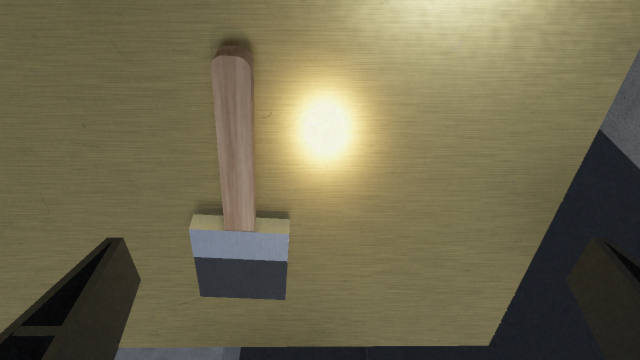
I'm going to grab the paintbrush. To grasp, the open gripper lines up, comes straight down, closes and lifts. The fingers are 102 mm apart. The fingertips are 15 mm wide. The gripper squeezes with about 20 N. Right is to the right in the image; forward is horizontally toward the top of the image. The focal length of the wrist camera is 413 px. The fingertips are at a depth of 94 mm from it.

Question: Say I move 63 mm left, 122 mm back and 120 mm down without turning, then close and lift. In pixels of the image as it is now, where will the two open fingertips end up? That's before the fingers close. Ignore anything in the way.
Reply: (153, 238) and (313, 238)

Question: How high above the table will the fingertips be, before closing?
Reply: 9 mm

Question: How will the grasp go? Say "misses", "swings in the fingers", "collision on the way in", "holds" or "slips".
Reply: holds

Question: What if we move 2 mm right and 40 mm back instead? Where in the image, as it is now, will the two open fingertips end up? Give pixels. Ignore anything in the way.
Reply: (180, 351) and (531, 349)

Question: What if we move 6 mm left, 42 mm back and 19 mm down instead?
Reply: (170, 297) and (480, 297)
